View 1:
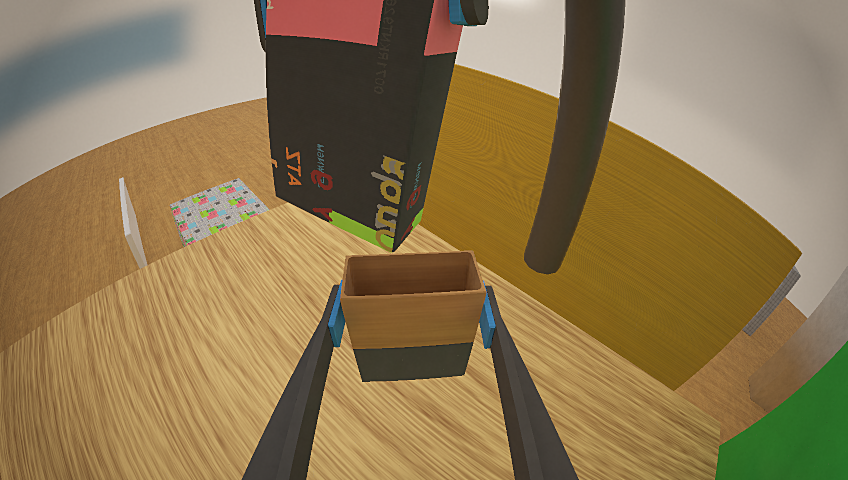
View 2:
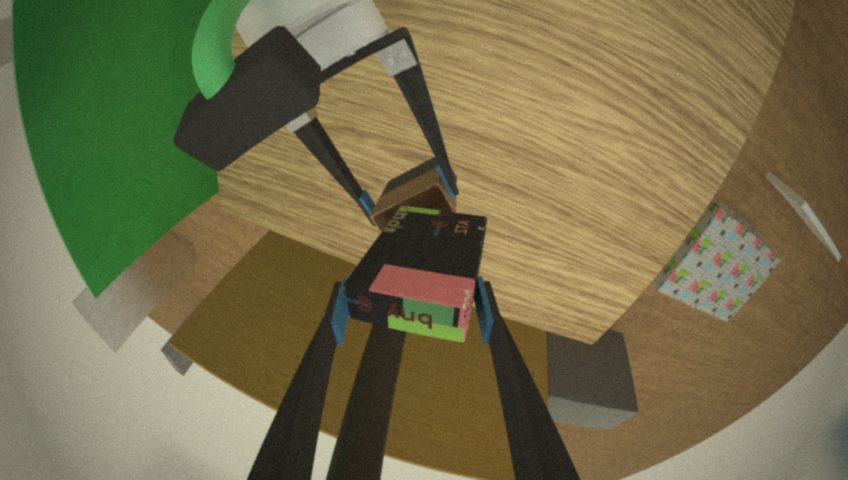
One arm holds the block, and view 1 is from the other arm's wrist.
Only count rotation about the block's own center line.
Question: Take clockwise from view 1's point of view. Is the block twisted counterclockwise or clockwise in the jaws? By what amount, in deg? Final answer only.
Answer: 0°

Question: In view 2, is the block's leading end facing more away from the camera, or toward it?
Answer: Away

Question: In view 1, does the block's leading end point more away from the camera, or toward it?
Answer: Away
